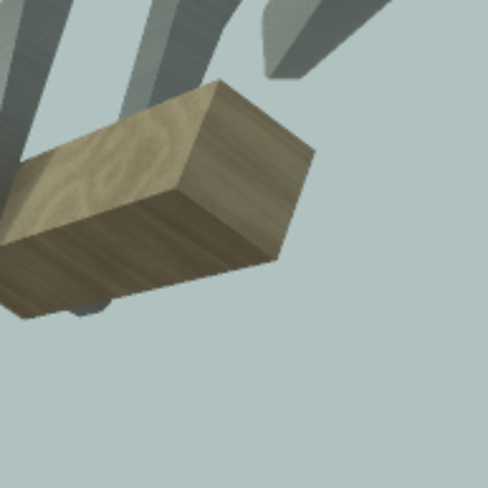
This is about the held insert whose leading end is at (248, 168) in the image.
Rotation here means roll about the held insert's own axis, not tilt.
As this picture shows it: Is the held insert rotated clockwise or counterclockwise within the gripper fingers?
clockwise
